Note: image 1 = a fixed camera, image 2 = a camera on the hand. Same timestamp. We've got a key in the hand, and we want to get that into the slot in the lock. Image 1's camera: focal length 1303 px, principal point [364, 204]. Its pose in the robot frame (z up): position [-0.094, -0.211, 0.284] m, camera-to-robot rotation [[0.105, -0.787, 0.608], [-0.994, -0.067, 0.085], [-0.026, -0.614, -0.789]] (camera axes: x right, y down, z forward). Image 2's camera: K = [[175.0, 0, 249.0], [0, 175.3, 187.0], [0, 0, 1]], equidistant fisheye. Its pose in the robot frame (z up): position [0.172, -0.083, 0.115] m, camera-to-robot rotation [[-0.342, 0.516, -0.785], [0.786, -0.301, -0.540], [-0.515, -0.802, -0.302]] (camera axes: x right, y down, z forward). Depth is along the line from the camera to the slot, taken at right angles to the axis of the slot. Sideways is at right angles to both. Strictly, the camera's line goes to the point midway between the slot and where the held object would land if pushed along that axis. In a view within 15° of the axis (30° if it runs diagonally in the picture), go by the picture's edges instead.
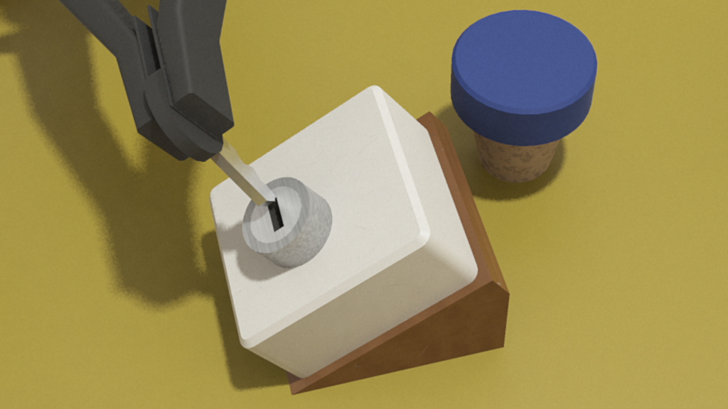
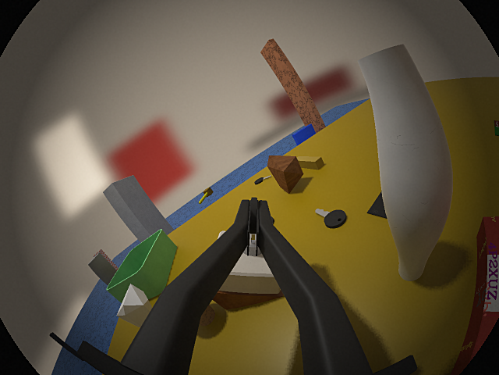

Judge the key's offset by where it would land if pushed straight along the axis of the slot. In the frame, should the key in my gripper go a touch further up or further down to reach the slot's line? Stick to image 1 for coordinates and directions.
down
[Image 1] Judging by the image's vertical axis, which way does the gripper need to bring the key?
Down
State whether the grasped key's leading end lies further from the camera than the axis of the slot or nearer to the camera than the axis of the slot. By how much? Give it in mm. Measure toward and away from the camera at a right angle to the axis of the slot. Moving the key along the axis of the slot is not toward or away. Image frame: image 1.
4 mm further
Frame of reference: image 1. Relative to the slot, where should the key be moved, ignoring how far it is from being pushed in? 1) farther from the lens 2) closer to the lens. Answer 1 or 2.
2
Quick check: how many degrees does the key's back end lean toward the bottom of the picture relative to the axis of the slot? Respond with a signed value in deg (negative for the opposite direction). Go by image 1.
-9.2
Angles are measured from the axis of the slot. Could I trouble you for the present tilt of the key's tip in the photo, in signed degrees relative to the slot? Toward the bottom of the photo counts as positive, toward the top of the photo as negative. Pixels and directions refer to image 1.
+9.2°
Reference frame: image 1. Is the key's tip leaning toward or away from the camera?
It's leaning toward the camera.
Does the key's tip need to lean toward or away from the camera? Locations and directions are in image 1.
It needs to lean away from the camera.
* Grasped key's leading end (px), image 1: [270, 200]
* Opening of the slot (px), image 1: [275, 214]
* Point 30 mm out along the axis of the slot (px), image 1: [194, 158]
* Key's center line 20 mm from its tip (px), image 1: [215, 145]
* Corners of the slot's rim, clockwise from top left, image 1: [266, 203], [276, 197], [284, 226], [274, 232]
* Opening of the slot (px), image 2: [253, 238]
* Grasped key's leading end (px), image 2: [253, 241]
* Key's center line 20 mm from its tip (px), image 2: [253, 226]
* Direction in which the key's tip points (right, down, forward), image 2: [0.00, 0.76, 0.65]
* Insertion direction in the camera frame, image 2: [-0.02, 0.92, 0.38]
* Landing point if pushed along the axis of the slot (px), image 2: [253, 242]
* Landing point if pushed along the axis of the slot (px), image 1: [271, 201]
